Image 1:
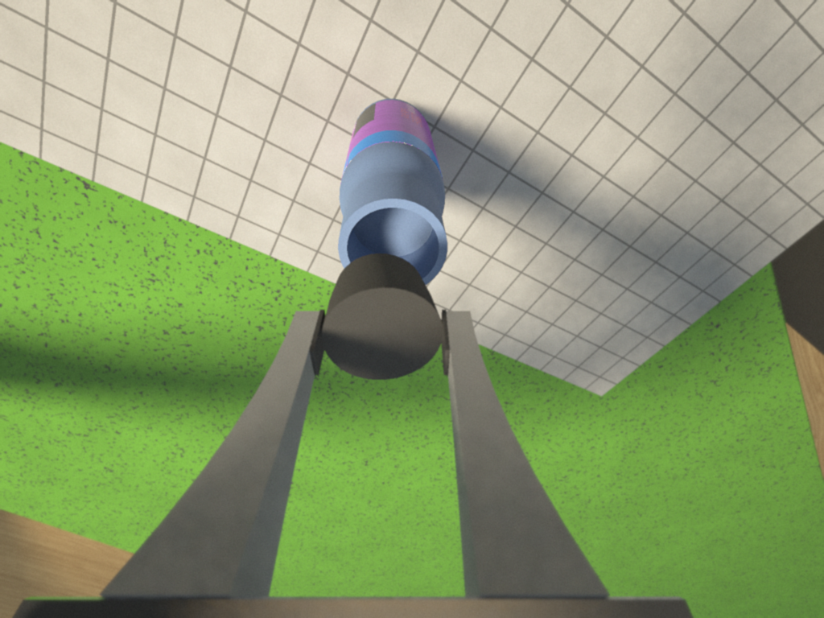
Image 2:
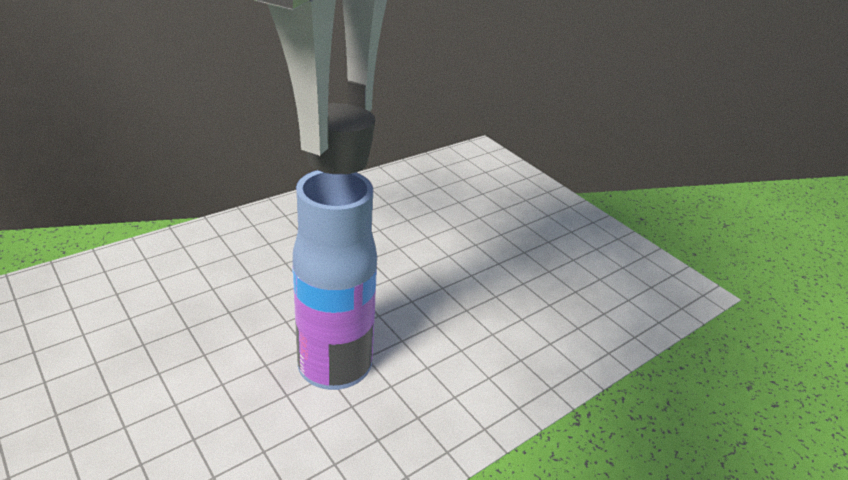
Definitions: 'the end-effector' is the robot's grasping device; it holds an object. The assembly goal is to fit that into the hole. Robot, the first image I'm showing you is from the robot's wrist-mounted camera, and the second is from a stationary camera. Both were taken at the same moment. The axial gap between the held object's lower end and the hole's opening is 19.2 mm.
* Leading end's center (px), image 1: (379, 291)
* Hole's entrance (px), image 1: (393, 250)
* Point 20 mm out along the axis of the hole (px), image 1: (393, 282)
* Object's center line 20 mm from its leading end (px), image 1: (382, 331)
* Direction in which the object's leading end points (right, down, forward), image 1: [-0.10, -0.60, 0.79]
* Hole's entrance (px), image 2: (335, 188)
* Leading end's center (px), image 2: (337, 161)
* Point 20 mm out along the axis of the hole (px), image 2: (335, 153)
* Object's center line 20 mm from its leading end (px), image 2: (338, 122)
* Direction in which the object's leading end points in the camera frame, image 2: [-0.10, 0.84, 0.53]
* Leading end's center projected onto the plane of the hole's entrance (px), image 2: (337, 194)
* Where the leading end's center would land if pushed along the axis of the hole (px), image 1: (380, 260)
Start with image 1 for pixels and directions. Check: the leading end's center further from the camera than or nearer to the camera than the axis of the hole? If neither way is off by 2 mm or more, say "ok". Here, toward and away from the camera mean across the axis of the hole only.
Further
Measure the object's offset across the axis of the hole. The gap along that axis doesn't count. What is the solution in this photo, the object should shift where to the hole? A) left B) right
B
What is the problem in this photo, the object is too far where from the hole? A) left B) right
A
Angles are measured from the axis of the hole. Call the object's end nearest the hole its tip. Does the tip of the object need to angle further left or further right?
Further right
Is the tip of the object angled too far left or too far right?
Too far left
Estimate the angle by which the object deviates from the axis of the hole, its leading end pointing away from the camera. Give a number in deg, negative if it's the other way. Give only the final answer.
1
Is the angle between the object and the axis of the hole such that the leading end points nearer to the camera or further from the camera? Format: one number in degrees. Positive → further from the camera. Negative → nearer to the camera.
1
